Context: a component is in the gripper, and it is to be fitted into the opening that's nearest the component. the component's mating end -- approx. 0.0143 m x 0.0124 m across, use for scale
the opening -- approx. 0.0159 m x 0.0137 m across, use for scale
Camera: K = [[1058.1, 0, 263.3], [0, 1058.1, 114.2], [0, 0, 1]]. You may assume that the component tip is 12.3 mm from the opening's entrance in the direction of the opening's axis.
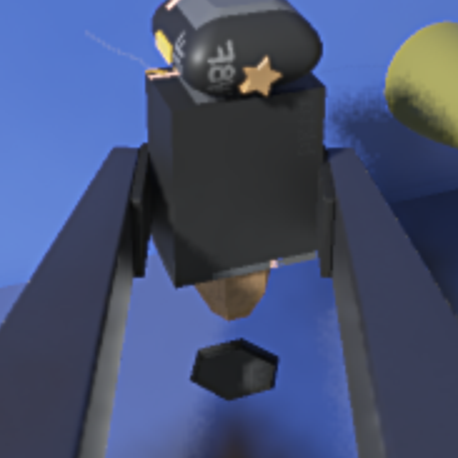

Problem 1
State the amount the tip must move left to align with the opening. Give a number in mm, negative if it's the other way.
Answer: -1
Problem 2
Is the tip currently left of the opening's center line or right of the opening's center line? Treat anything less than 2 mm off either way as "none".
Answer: none
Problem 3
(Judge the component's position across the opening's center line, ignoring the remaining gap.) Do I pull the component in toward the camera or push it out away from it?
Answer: Pull it in toward the camera, 2 mm.
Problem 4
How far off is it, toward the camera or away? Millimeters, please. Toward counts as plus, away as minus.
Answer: -2 mm
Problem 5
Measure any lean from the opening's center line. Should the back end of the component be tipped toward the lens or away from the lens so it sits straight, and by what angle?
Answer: Away from the lens, 2°
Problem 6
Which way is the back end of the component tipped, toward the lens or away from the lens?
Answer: Toward the lens
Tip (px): x=232, y=307
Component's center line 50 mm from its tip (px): x=234, y=51
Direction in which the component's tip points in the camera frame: [-0.02, 0.88, 0.48]
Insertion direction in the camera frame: [-0.02, 0.90, 0.44]
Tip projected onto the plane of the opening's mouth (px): x=231, y=362
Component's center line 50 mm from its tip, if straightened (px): x=234, y=46
